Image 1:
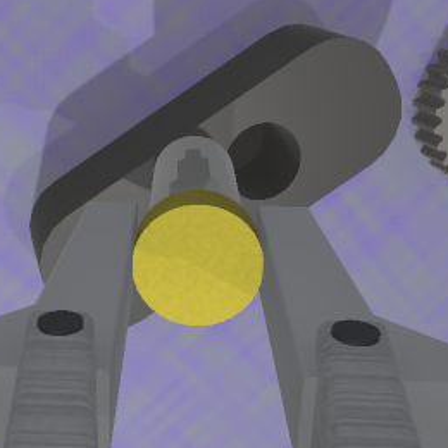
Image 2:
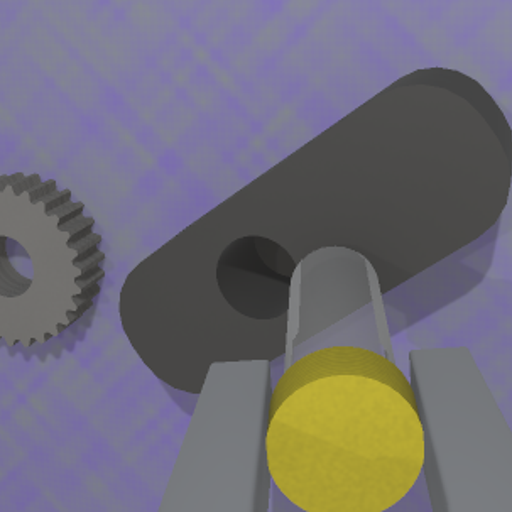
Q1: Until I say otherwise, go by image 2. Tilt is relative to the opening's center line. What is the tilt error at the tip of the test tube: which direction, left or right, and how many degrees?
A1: Left, 16°
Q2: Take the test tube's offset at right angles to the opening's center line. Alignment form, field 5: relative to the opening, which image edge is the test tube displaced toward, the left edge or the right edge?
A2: Right edge
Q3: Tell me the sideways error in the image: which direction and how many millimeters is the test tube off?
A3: Right, 15.4 mm
